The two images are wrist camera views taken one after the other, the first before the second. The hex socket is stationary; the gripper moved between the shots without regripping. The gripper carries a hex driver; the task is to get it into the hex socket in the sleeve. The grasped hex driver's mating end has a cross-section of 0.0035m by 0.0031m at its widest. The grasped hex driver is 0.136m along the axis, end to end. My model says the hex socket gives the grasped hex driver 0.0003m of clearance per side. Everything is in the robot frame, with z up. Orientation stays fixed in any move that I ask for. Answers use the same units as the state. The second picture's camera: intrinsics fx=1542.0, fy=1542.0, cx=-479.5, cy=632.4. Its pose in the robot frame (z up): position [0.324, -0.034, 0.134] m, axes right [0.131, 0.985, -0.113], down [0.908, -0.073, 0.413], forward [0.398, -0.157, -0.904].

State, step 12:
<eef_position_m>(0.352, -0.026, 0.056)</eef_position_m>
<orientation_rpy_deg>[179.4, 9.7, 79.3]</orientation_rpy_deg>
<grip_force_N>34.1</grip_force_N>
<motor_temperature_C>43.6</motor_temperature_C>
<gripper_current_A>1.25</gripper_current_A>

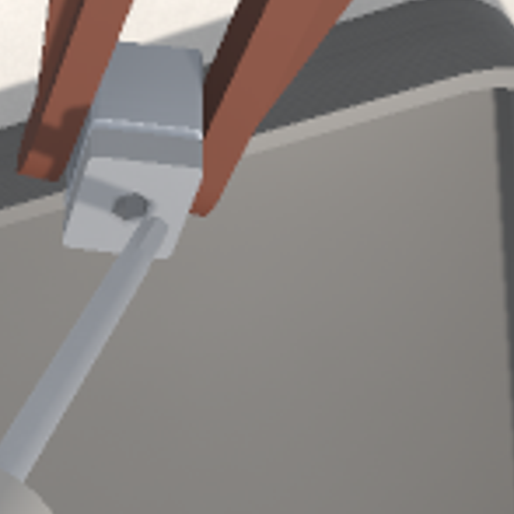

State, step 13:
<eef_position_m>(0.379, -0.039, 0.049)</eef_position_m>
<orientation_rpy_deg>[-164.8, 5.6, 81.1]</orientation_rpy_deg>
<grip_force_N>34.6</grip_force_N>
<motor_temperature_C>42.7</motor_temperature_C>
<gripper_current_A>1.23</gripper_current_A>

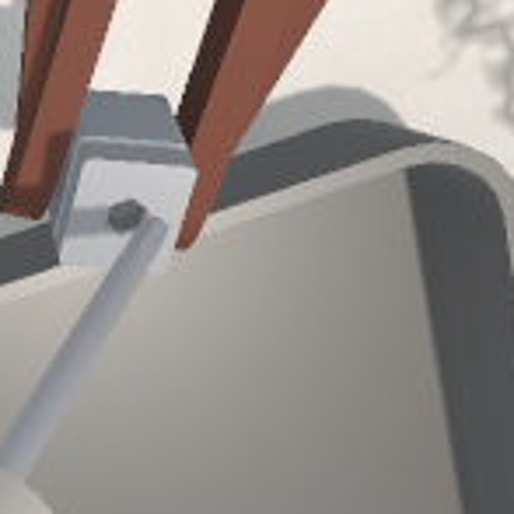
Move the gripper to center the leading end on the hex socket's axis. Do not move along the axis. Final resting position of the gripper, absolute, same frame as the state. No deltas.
(0.379, -0.042, 0.049)
